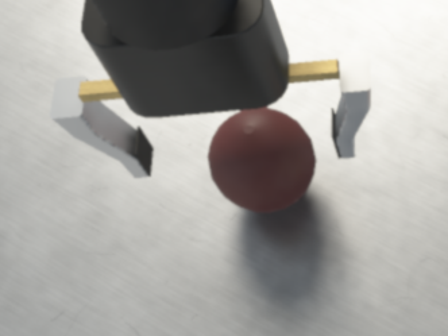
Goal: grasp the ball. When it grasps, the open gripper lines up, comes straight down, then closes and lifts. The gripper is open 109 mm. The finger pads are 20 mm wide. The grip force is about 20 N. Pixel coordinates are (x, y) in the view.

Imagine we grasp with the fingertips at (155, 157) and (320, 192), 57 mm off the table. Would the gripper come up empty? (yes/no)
yes
